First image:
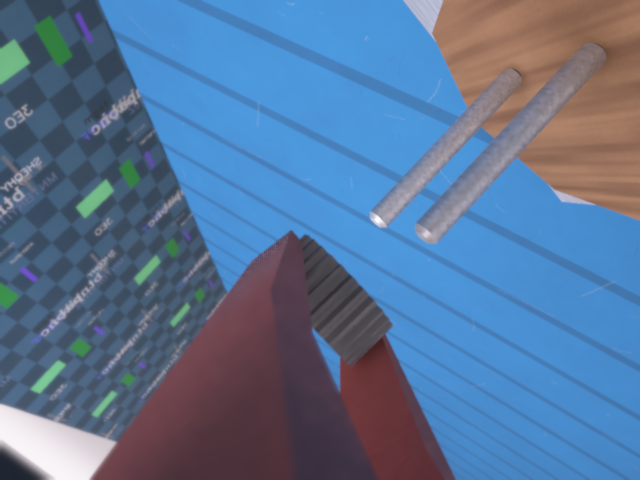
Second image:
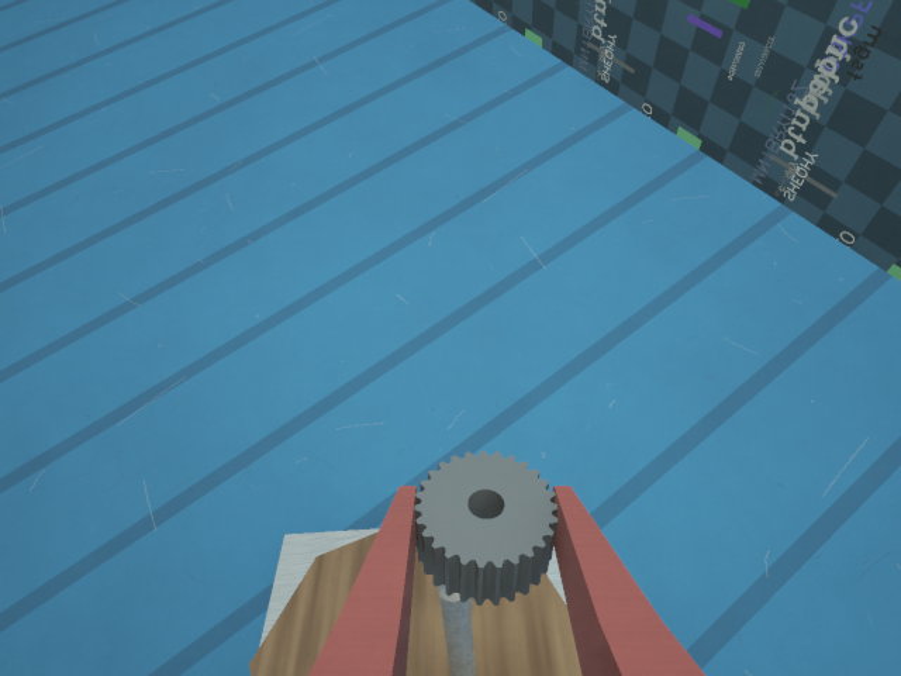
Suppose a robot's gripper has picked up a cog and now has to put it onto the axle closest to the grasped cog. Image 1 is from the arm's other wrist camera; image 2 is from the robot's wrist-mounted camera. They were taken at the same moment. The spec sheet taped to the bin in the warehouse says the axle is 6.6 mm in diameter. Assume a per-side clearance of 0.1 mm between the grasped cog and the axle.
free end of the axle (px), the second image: (452, 584)
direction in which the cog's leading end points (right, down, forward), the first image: [0.73, -0.68, 0.10]
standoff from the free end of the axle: 18.7 mm

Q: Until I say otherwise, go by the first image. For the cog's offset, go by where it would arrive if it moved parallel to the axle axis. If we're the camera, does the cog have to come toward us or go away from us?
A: away from us
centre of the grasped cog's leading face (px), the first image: (347, 279)
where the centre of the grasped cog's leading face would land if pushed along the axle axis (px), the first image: (407, 216)

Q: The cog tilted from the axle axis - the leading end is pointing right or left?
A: right

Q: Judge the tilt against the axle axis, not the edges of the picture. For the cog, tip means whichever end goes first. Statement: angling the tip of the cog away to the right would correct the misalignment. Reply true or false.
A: false
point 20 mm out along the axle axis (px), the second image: (446, 527)

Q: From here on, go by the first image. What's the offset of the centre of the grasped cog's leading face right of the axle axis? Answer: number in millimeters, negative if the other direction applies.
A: -5.5

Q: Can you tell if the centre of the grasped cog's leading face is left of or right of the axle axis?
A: left
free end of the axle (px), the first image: (422, 237)
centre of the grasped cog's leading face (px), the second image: (484, 542)

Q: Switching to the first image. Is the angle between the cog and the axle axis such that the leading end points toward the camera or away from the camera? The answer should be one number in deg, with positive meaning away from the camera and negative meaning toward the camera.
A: 2

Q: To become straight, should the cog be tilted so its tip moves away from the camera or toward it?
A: It should be tilted so its tip moves toward the camera.
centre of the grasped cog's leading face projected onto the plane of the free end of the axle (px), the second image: (487, 595)
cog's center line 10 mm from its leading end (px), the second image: (485, 510)
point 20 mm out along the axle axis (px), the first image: (361, 302)
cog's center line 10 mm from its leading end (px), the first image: (313, 312)

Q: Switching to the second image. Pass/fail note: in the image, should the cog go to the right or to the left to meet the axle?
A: To the left

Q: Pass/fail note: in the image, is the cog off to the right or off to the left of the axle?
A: Off to the right

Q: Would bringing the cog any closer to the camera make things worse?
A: Yes

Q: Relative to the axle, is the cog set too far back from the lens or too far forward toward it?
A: Too far forward toward the lens, 3.3 mm.

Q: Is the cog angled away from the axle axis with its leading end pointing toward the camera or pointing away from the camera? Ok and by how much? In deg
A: 1° away
